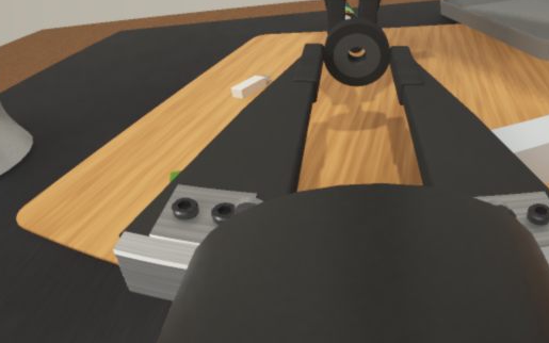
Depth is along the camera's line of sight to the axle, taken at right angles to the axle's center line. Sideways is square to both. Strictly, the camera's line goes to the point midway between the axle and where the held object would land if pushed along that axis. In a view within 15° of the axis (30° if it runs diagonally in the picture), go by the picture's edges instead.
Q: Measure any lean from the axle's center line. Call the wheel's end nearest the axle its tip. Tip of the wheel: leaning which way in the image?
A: Right
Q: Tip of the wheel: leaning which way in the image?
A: Right
